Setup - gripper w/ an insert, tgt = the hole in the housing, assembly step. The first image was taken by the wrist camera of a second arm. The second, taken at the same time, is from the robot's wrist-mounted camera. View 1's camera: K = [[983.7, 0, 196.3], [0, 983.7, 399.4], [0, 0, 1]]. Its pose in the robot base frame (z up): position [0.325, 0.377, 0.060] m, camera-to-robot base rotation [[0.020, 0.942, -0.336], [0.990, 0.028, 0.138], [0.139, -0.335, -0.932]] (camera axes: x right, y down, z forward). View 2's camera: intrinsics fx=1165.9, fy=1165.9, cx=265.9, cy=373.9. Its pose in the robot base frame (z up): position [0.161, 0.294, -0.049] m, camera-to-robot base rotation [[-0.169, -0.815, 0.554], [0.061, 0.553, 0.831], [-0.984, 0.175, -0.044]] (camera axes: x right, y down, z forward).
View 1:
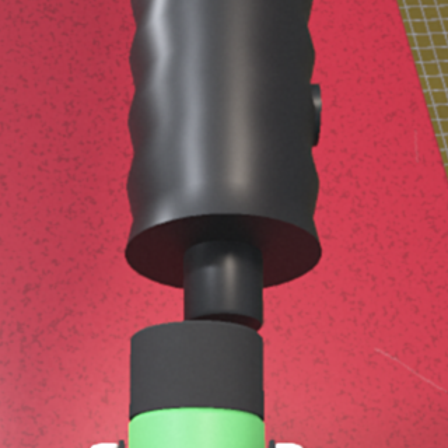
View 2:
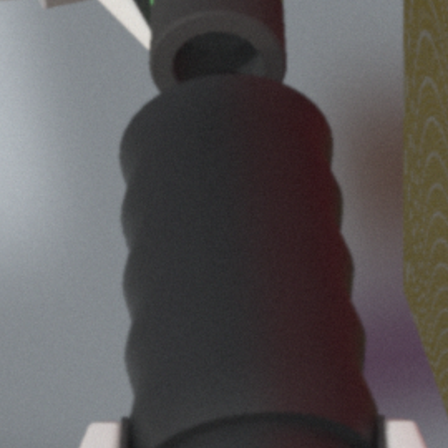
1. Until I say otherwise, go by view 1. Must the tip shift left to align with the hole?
yes
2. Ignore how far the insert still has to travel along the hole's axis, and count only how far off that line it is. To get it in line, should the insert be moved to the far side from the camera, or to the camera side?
To the camera side, 0.6 mm.
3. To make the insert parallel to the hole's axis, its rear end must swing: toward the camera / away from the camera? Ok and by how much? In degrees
toward, 3°
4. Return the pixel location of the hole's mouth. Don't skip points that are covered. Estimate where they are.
(196, 338)
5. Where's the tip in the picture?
(223, 326)
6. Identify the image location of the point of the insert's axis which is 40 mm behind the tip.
(222, 58)
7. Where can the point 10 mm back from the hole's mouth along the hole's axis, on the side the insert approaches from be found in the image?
(196, 265)
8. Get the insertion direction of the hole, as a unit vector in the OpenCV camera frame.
[0.00, 0.98, -0.20]
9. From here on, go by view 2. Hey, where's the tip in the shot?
(221, 99)
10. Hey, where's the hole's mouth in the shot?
(218, 68)
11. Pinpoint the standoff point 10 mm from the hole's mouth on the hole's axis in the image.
(218, 125)
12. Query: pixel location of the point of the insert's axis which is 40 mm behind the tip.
(246, 359)
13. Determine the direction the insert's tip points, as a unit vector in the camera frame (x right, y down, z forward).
[-0.09, -0.83, 0.55]
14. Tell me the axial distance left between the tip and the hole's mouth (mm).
1.8 mm
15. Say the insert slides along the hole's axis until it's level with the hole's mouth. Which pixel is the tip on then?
(221, 90)
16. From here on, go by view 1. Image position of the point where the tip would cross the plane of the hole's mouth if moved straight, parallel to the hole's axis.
(223, 339)
